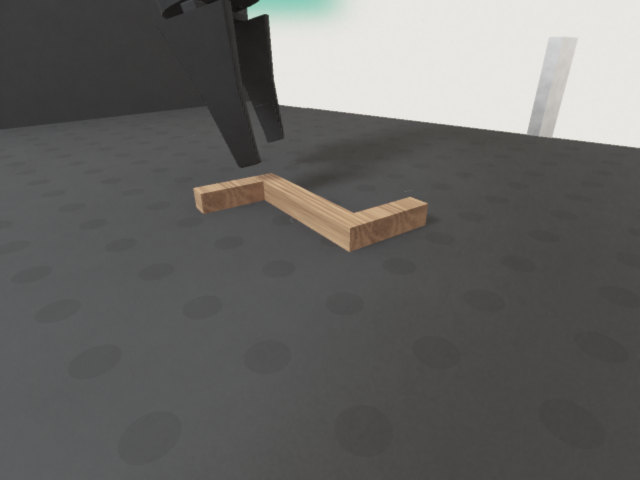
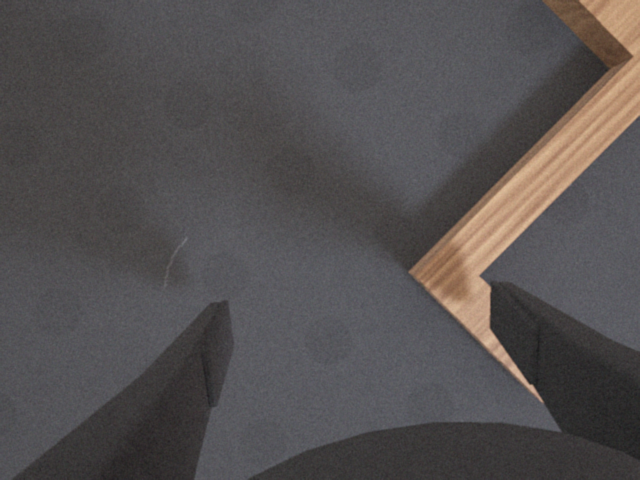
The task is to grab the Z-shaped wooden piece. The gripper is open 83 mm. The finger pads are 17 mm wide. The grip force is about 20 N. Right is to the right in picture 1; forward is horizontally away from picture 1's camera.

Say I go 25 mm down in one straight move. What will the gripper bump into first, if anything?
The Z-shaped wooden piece
